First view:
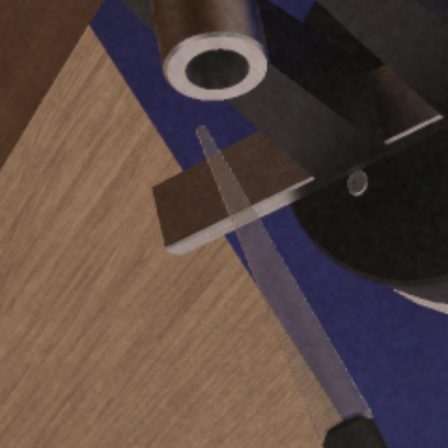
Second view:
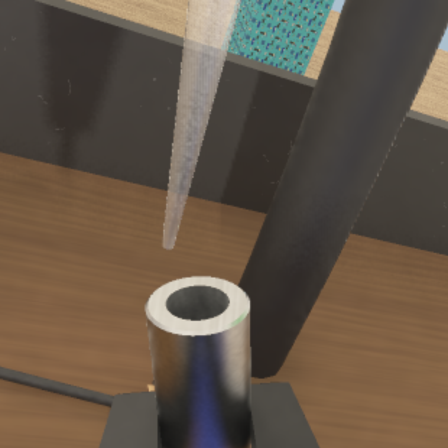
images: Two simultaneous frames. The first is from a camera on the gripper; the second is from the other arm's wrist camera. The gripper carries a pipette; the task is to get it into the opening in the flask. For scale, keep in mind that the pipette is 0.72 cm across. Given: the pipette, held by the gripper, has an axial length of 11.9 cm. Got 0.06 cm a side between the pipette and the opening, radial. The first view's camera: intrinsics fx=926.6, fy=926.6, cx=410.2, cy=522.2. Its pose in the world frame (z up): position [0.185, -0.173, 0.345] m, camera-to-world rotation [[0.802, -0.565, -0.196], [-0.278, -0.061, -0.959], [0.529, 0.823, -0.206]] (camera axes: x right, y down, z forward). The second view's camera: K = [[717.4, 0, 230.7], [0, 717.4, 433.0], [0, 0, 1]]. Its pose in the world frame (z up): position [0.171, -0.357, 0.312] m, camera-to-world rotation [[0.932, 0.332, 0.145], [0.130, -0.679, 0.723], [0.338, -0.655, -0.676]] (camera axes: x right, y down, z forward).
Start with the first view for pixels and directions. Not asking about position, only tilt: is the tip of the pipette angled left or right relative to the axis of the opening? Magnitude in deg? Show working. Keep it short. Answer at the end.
Tip at (200, 129)
30 mm back along its center line: (296, 325)
If it were straight, that would be at (243, 348)
The difference has a component of 56.4 px right
At about 8.07 px/mm, that's 56.4 / 8.07 = 7.0 mm
Its rear end leans asin(7.0 / 30) = 13° that way, so its tip points left
Final answer: 13 degrees left
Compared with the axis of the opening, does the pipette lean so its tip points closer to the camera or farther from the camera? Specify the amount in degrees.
5 degrees farther
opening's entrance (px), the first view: (217, 70)
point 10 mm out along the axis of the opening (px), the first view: (231, 140)
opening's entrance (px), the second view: (197, 302)
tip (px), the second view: (167, 246)
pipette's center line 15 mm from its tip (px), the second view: (189, 128)
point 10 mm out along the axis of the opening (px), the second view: (193, 231)
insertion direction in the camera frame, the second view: [0.02, 0.73, 0.68]
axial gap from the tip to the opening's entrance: 7.5 mm
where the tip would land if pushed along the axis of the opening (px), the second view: (172, 297)
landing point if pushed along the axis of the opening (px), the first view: (190, 76)
